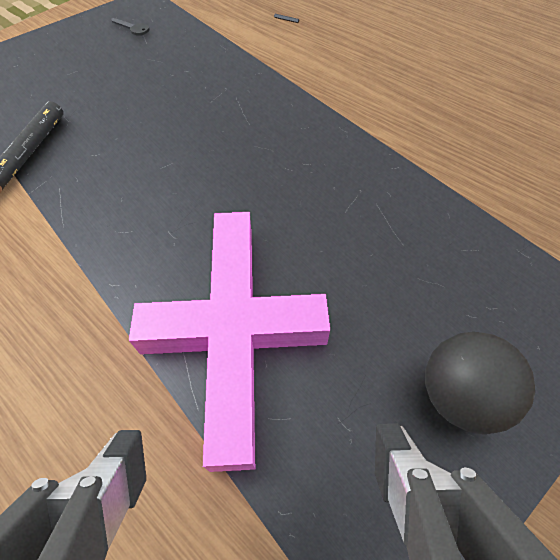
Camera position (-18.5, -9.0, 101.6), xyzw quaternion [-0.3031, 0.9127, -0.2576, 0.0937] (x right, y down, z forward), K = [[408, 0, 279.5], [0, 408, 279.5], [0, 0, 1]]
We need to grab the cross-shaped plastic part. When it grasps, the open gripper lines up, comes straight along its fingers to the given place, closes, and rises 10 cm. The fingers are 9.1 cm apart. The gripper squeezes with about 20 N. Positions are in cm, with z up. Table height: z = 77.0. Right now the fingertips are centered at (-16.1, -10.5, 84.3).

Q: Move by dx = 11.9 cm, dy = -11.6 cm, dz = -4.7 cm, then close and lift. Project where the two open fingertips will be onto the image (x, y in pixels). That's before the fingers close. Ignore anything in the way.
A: (168, 215) and (297, 212)

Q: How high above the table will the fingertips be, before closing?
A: 2.6 cm

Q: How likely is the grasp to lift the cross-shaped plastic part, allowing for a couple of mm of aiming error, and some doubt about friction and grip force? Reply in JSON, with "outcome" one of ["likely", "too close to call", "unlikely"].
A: {"outcome": "too close to call"}
